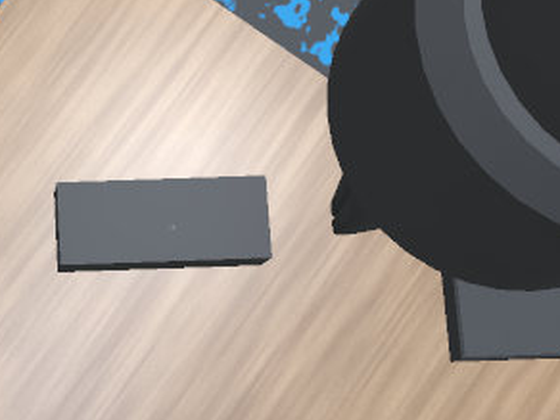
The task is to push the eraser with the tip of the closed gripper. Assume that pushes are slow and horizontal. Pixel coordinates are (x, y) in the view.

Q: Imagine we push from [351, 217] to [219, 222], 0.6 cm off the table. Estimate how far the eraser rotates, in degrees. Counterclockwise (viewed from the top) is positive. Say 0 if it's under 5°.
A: 0
